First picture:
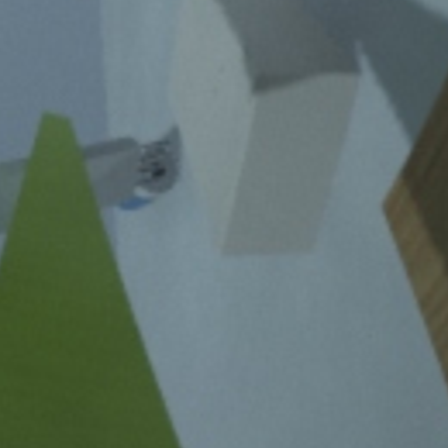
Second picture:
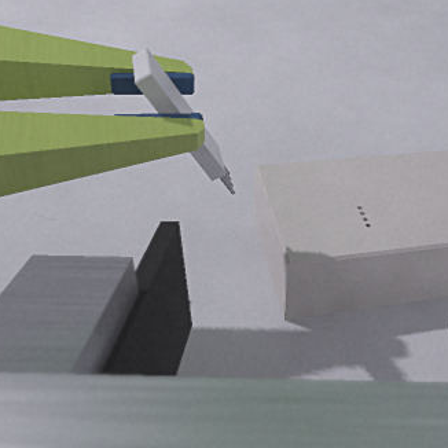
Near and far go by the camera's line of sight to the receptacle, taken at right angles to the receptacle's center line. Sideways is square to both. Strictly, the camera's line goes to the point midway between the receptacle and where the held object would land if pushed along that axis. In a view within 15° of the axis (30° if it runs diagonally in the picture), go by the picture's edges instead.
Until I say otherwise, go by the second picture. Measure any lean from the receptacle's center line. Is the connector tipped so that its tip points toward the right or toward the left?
Its tip points toward the right.
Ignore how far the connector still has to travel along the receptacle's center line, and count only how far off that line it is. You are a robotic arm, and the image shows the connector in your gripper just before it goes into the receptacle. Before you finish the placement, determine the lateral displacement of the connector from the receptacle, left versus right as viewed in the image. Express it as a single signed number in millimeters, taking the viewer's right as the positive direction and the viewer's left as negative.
-33.9 mm
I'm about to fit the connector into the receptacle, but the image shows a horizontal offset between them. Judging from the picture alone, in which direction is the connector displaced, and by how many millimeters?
Left, 33.9 mm.
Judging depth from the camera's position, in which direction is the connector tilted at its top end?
Toward the camera's position
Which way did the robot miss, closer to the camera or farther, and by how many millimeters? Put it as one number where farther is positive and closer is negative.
-13.6 mm
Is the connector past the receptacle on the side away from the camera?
No
